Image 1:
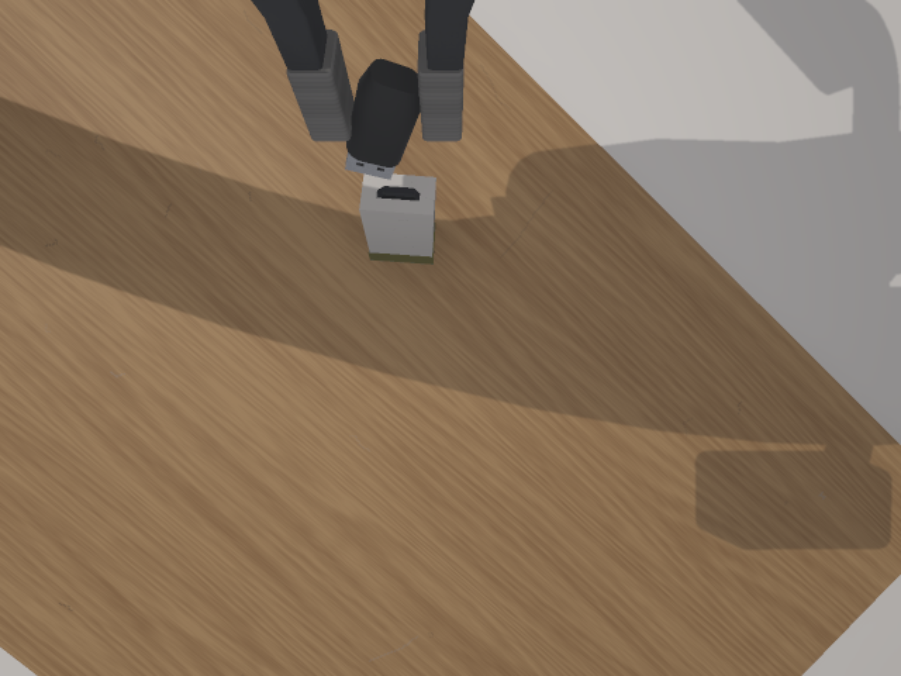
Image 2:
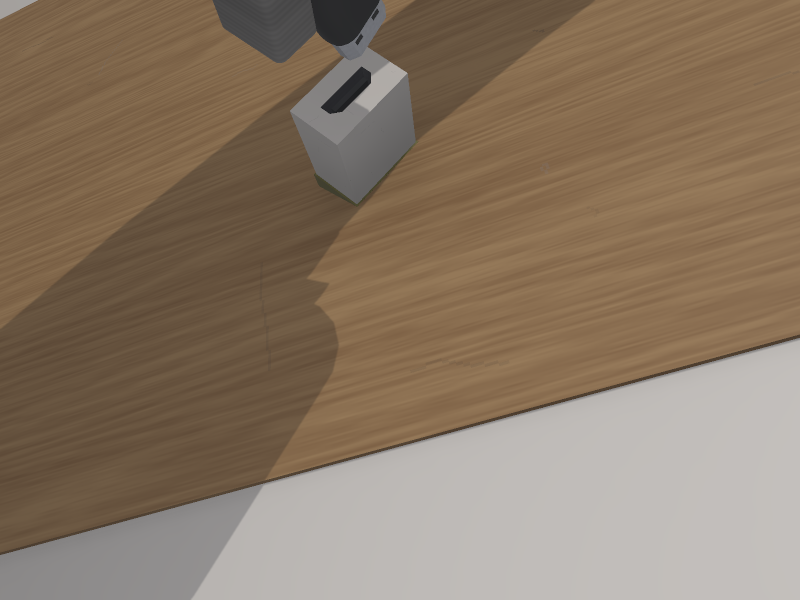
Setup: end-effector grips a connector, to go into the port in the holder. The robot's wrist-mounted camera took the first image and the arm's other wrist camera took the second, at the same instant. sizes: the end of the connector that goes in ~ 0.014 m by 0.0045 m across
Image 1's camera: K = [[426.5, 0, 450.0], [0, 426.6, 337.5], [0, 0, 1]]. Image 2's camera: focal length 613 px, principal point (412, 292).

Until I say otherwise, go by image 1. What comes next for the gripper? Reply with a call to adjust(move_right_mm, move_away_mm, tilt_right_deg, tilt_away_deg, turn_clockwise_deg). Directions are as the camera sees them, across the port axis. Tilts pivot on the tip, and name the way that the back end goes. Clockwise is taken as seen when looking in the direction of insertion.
adjust(8.5, -1.7, -17, 5, 3)
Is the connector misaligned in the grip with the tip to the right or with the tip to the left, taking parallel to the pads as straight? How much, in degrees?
left, 21°
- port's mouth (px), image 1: (398, 193)
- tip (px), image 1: (368, 169)
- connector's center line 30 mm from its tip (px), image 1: (390, 95)
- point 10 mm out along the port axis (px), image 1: (396, 173)
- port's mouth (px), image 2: (348, 91)
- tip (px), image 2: (366, 32)
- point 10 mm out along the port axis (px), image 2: (341, 62)
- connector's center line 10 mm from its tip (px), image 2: (348, 7)
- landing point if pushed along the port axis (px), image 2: (372, 67)
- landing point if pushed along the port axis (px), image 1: (372, 191)
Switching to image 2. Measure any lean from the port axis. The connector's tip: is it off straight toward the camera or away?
Away, by 10°.
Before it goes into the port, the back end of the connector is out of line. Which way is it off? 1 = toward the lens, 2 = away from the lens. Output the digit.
1
